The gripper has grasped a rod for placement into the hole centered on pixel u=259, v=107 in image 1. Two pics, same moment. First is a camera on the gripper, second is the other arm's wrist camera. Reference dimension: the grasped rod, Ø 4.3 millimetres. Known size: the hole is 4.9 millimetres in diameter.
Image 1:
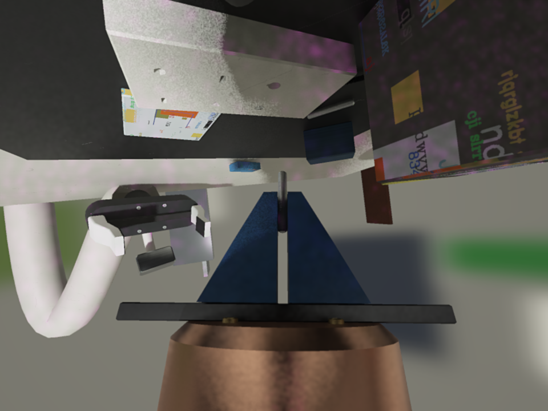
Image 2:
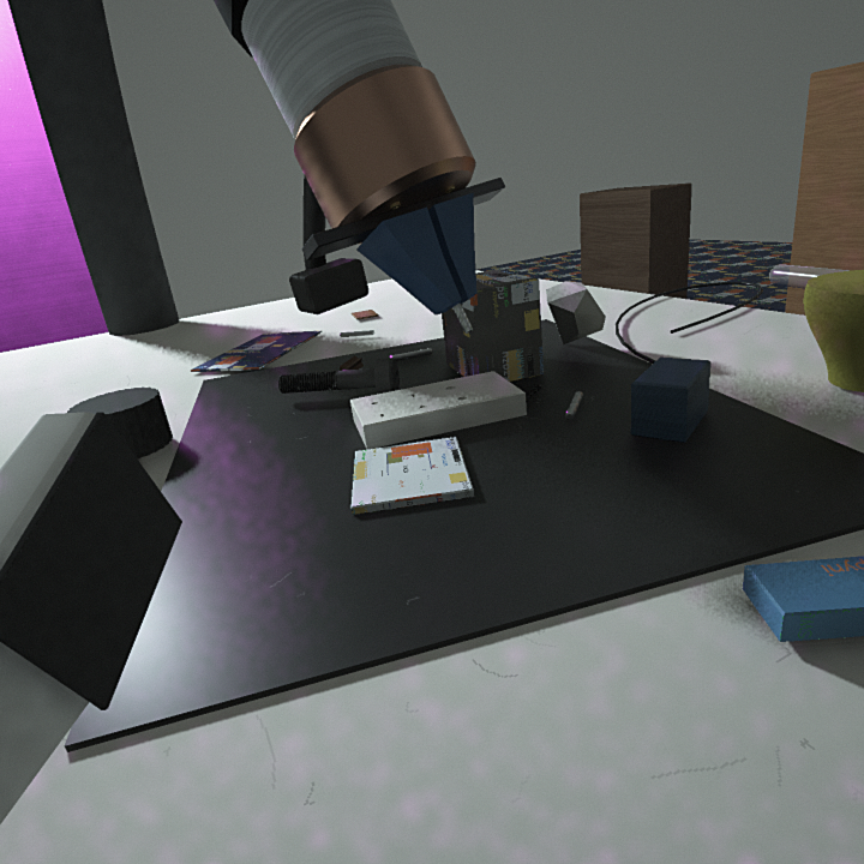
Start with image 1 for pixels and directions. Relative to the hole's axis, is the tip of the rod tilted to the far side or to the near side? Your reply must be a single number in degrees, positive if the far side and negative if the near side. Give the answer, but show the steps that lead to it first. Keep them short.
If it were straight, the rod would be seen about 81° from end-on
It's seen about 56° from end-on
Its rear end leans 81 - 56 = 25° to the near side, so its tip points to the far side
So: 25
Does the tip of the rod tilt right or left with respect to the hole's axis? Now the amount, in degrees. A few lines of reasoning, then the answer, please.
Tip at (282, 172)
30 mm back along its center line: (282, 229)
If it were straight, that would be at (289, 232)
The difference has a component of 6.8 px left
At about 2.12 px/mm, that's 6.8 / 2.12 = 3.2 mm
Its rear end leans asin(3.2 / 30) = 6° that way, so its tip points right
So: 6° right
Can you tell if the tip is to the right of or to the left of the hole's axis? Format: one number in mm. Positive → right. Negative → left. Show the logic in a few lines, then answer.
Tip at (282, 172), hole at (259, 107)
Gap along the axis ≈ 32.8 mm
Pushed straight in, it lands at (275, 107)
Its miss has a component of 15.9 px right
Scale that way ≈ 2.01 px/mm
Offset = 15.9 / 2.01 = 7.9 mm
So: 7.9
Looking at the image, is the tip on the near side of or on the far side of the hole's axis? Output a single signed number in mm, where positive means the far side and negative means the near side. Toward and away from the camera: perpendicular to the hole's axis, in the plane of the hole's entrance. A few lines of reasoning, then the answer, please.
Image 1: tip at (282, 172), hole at (259, 107)
Image 2: tip at (469, 332), hole at (462, 398)
Let g be the gap along the axis, d the offset away from image 1's camera, and s the offset to the right in image 1
s ≈ 7.9 mm
In image 1 it looks 30.4 mm out along the axis: 0.91 g + 0.42 d - 0.02 s = 30.4
In image 2 it looks 32.2 mm out along the axis: 0.94 g - 0.26 d + 0.22 s = 32.2
Solving: g = 32.8 mm, d = 1.6 mm
So: 1.6
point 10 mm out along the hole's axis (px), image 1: (261, 127)
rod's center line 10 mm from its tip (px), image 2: (460, 314)
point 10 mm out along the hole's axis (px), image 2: (460, 380)
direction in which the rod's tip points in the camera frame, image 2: [0.45, 0.89, 0.10]
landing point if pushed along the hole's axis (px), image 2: (475, 394)
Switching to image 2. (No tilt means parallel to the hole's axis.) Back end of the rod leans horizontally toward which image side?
Left
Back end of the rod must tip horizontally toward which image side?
Right
